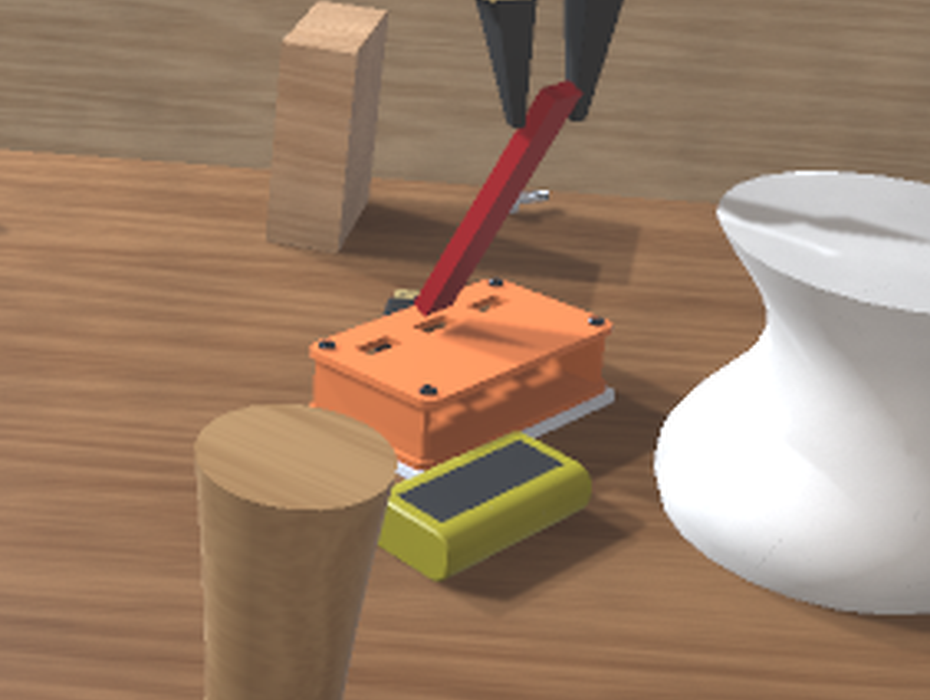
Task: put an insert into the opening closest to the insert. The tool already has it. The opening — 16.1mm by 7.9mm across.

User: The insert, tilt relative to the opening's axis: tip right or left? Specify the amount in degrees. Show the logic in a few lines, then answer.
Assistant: Tip at (432, 305)
50 mm back along its center line: (495, 201)
If it were straight, that would be at (441, 168)
The difference has a component of 55.7 px right
At about 3.03 px/mm, that's 55.7 / 3.03 = 18.4 mm
Its rear end leans asin(18.4 / 50) = 22° that way, so its tip points left
=> Left, 22°
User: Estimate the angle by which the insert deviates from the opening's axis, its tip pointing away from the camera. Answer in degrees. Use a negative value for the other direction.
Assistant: 18
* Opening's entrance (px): (435, 324)
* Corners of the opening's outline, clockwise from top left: (411, 326), (442, 314), (459, 321), (428, 333)
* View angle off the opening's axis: 67°
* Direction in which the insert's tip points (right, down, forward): [-0.34, 0.69, 0.63]
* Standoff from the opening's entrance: 7.4 mm
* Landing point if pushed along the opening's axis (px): (431, 324)
